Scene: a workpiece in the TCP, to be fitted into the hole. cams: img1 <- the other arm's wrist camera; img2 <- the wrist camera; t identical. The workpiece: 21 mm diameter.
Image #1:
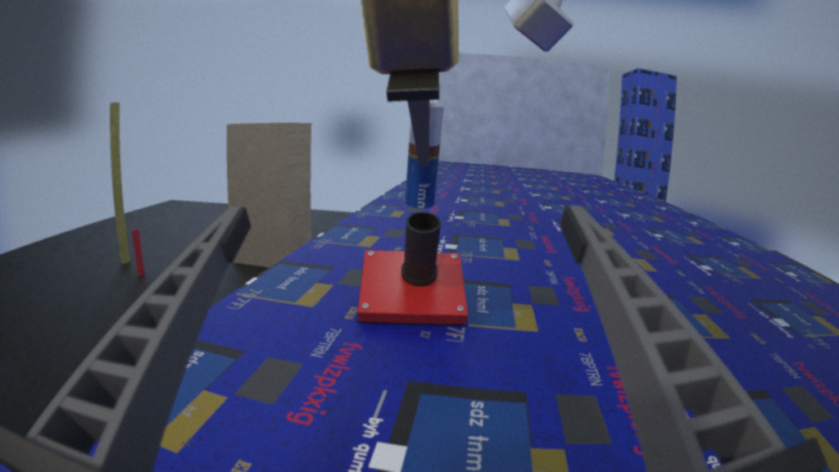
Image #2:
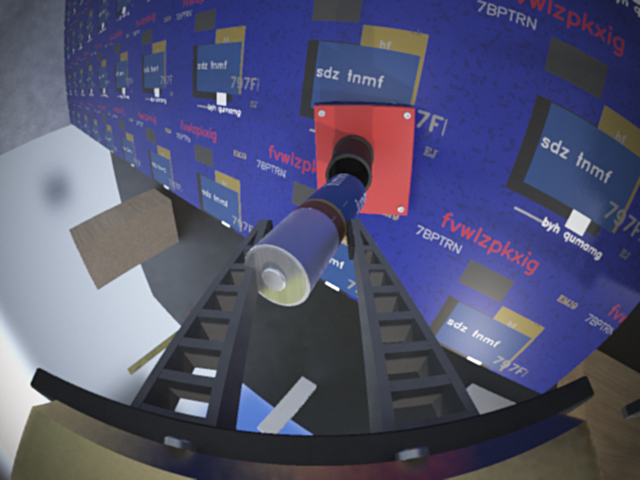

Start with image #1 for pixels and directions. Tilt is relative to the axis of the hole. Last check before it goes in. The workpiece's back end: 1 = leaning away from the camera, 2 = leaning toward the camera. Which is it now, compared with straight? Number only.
1
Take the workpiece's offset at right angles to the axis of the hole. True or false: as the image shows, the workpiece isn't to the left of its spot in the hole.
False
